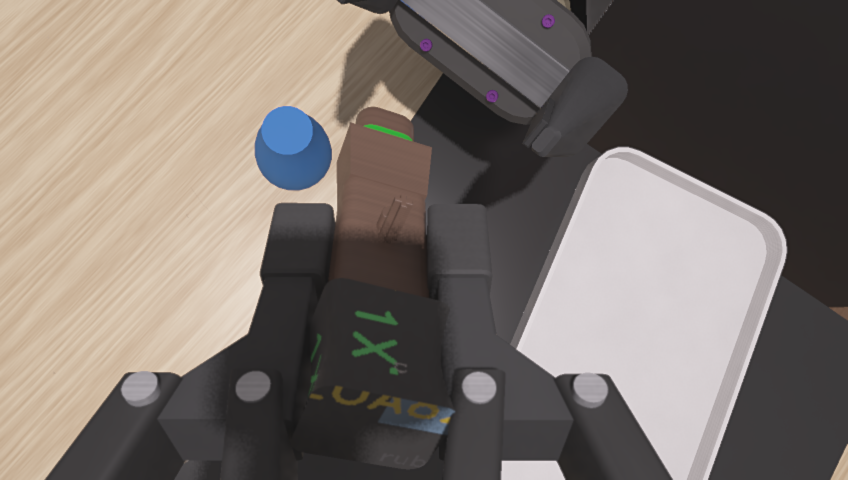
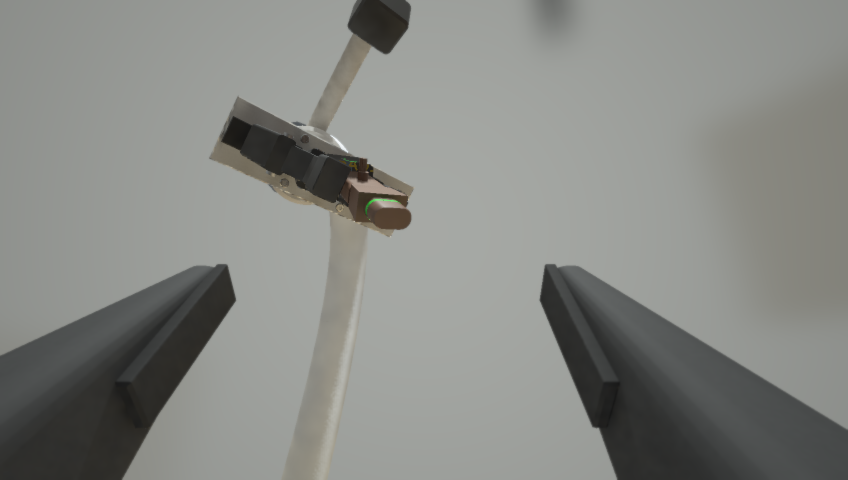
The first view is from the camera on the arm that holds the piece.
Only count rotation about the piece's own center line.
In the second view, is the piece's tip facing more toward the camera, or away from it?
toward
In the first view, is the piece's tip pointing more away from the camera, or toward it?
away
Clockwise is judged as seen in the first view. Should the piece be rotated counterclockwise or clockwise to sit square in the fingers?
counterclockwise
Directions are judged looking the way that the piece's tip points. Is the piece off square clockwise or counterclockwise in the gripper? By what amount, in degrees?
clockwise, 20°
